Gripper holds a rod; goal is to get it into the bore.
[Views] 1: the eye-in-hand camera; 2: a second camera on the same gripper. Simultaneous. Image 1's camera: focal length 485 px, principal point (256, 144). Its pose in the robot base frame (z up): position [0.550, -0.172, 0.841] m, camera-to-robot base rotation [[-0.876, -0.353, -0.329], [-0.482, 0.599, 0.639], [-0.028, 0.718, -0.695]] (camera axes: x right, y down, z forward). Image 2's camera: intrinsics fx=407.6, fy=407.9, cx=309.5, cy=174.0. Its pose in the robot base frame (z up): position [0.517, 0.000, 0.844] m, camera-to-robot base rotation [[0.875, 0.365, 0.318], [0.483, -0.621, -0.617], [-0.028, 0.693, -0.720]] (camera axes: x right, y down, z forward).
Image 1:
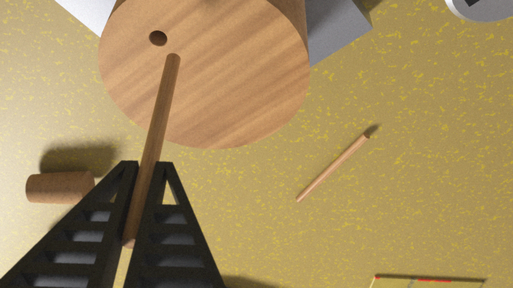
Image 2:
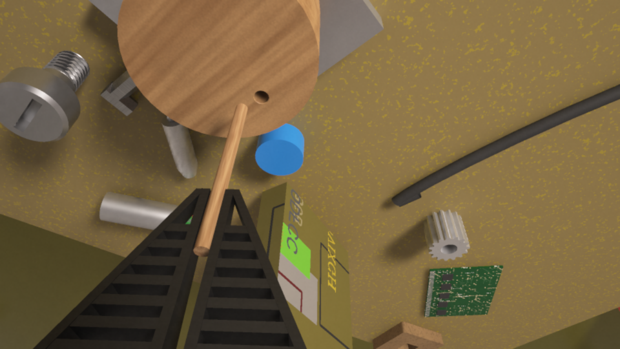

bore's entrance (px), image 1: (158, 38)
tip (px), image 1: (173, 58)
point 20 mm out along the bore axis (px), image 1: (146, 79)
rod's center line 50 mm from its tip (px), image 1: (141, 198)
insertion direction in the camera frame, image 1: [0.03, -0.72, 0.69]
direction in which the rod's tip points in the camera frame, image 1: [0.03, -0.74, 0.68]
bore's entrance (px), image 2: (261, 97)
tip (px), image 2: (241, 108)
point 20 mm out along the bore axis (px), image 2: (254, 131)
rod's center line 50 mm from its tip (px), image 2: (212, 215)
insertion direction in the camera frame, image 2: [0.03, -0.69, 0.72]
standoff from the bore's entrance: 8.8 mm
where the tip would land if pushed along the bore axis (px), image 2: (245, 94)
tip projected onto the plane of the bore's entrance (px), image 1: (177, 41)
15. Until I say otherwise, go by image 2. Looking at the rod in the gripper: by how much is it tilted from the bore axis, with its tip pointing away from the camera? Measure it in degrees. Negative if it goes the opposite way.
1
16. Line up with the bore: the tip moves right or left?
right
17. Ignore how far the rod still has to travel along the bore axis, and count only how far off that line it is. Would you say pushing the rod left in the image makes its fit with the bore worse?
Yes
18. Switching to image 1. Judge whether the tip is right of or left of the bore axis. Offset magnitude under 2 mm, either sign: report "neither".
right
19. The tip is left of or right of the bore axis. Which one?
right
